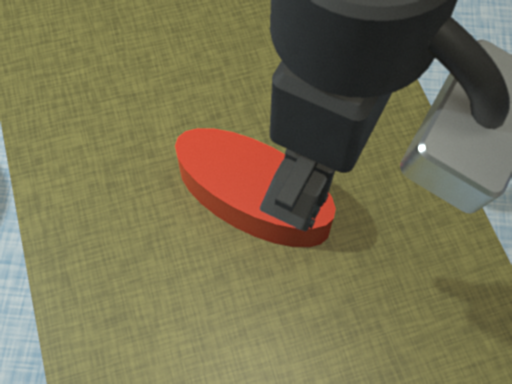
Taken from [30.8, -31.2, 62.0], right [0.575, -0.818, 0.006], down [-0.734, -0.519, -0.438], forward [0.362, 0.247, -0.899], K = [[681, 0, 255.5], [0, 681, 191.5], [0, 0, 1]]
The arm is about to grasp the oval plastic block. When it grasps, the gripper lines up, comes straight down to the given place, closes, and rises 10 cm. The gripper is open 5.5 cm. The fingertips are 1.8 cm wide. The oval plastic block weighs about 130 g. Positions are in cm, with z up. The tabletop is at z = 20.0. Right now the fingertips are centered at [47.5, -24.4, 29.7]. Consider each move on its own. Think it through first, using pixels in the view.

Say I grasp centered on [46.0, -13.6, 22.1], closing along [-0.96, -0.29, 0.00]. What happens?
Open fingertips: [152, 184] and [182, 117]
Their height above the table: 2.1 cm
Way in: clear.
The fingers overlap it by 1.2 cm from their tips.
They only catch its edge, so the first finger pushes it aside.
Answer: A finger catches its edge, and pushes it aside.

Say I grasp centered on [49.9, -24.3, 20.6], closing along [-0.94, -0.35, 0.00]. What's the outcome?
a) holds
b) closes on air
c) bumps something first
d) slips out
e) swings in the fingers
Open fingertips: [323, 237] and [339, 166]
Their height above the table: 0.6 cm
Way in: a finger hits the oval plastic block at [328, 222].
Answer: c
